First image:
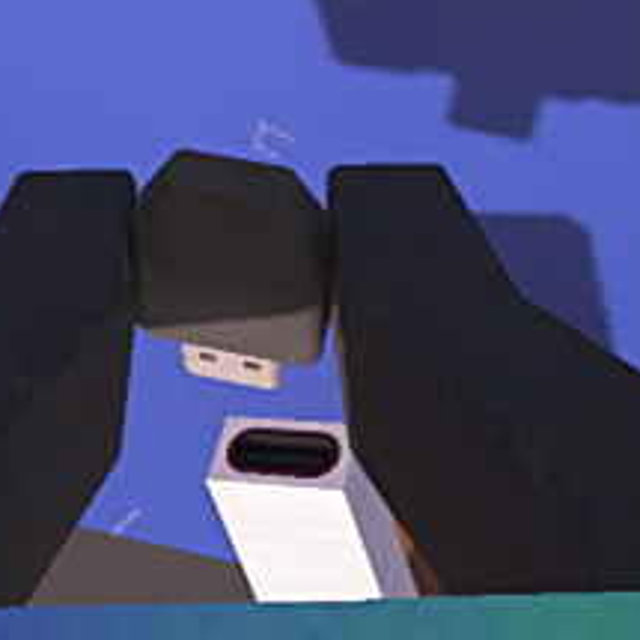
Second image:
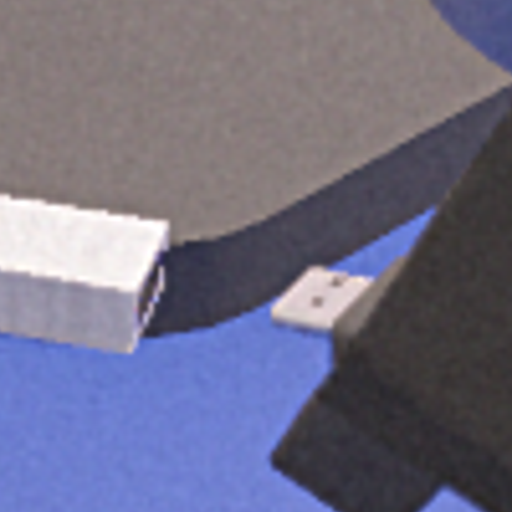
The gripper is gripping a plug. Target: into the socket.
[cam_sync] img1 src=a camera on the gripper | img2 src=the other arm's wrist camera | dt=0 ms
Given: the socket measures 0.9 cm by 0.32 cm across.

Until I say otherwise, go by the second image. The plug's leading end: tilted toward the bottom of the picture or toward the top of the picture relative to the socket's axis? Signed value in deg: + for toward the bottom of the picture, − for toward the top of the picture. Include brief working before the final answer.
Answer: Leading end at (292, 297)
10 mm back along its center line: (401, 321)
If it were straight, that would be at (412, 317)
The difference has a component of 5.8 px toward the bottom of the picture
At about 11.94 px/mm, that's 5.8 / 11.94 = 0.5 mm
Its rear end leans asin(0.5 / 10) = 3° that way, so its leading end points toward the top of the picture
=> -3
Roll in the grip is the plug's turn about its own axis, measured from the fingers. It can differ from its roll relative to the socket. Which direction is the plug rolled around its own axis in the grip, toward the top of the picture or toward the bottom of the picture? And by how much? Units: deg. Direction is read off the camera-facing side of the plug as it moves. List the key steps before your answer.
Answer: Across its leading end, its midline runs from (291, 284) to (293, 309)
Square in the fingers, that would run from (290, 286) to (294, 307)
So it's rolled about 13° toward the top of the picture
=> Up, 13°
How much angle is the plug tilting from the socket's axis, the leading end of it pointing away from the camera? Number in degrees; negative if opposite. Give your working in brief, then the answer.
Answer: If it were straight, the plug would be seen about 83° from end-on
It's seen about 65° from end-on
Its rear end leans 83 - 65 = 18° nearer to the camera, so its leading end points further from the camera
=> +18
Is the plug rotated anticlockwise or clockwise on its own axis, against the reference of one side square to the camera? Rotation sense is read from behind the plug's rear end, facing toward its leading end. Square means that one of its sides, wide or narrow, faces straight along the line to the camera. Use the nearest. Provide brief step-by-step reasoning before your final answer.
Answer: Across its leading end, its midline runs from (291, 284) to (293, 309)
Square to the camera, that would run from (295, 282) to (289, 311)
So it's rolled about 33° anticlockwise
=> Anticlockwise
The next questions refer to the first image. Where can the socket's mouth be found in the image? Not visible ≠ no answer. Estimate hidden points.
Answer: (282, 452)
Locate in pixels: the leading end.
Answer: (234, 368)
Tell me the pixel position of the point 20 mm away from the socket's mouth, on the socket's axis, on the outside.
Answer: (220, 291)
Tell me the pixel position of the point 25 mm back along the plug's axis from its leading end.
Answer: (231, 187)
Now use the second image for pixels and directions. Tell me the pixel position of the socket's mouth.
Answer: (149, 288)
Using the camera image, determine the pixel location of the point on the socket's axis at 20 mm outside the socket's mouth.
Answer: (383, 328)
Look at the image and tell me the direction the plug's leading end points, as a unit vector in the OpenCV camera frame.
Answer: [-0.76, -0.19, 0.62]
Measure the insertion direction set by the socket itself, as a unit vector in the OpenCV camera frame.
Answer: [-0.93, -0.16, 0.34]
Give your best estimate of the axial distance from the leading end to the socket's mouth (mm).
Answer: 12.1 mm
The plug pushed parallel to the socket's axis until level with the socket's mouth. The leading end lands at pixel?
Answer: (152, 273)
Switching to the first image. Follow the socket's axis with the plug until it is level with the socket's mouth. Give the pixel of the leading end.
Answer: (271, 462)
